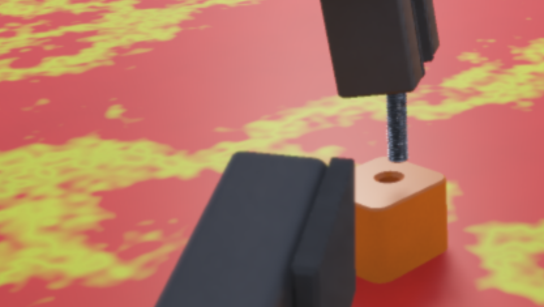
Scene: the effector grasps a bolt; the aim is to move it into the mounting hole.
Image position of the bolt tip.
(398, 159)
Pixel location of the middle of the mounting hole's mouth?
(389, 177)
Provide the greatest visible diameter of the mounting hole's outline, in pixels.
22 px
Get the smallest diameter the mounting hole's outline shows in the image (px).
9 px
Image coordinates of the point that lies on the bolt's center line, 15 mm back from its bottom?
(396, 98)
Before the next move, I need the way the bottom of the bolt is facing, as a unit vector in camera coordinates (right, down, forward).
[0.01, 0.95, 0.31]
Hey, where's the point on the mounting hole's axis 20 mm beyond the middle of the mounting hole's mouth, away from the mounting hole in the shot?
(385, 97)
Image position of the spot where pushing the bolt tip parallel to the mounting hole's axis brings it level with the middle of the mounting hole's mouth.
(399, 181)
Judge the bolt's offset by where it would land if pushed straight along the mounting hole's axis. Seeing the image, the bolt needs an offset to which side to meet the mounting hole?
The left
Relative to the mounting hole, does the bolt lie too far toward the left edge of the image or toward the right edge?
It lies too far toward the right edge.
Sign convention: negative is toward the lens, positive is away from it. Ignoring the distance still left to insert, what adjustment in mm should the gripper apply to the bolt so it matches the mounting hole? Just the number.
3.0
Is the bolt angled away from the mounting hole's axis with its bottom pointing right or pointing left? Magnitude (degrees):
Left, 1 degree
